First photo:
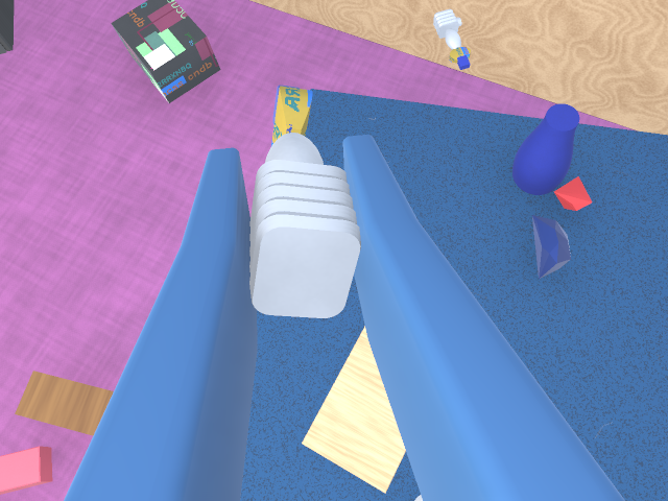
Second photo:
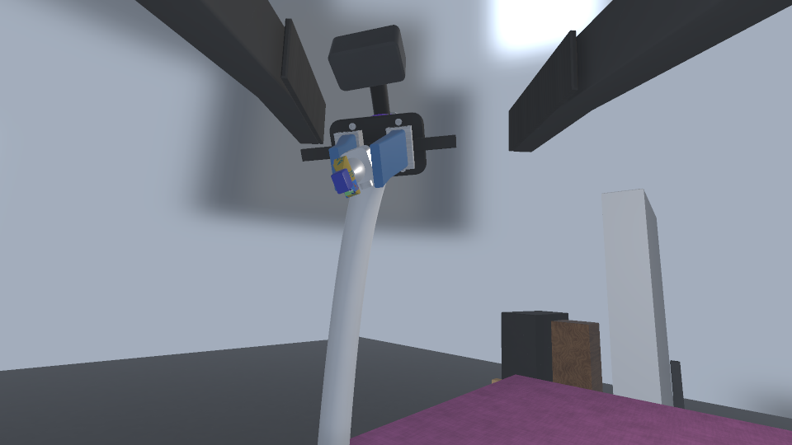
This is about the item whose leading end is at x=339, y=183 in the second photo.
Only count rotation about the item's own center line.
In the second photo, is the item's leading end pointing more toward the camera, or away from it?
toward
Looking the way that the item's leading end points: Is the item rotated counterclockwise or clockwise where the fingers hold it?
clockwise
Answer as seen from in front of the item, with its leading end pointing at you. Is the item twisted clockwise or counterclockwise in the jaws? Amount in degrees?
counterclockwise, 14 degrees
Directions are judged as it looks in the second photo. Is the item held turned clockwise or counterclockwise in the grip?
counterclockwise
